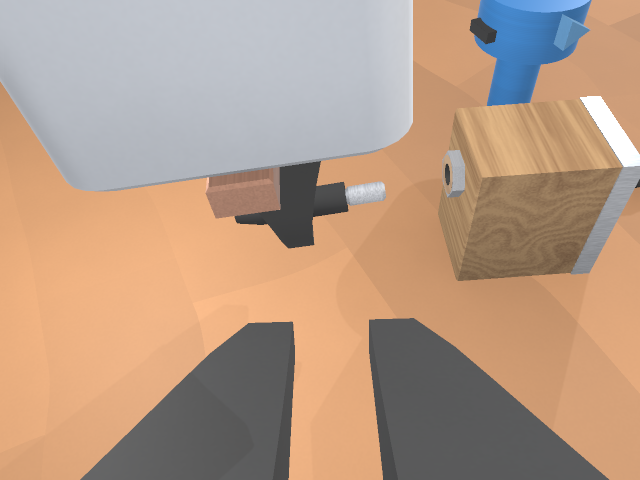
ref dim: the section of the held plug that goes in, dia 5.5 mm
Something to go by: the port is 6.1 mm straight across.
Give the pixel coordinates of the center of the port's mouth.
(447, 174)
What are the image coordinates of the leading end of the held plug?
(385, 190)
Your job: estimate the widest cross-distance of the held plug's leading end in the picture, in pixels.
14 px
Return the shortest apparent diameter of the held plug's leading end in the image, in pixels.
1 px
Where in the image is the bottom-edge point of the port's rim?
(448, 185)
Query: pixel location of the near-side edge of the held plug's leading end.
(385, 190)
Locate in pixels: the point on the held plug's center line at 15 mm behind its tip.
(332, 198)
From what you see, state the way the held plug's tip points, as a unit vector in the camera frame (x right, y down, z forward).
[0.98, -0.15, -0.10]
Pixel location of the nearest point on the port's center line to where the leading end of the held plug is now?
(385, 179)
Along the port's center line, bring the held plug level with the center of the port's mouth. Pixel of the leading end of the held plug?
(446, 185)
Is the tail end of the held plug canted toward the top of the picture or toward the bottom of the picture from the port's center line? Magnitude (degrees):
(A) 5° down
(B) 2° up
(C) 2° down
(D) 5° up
A
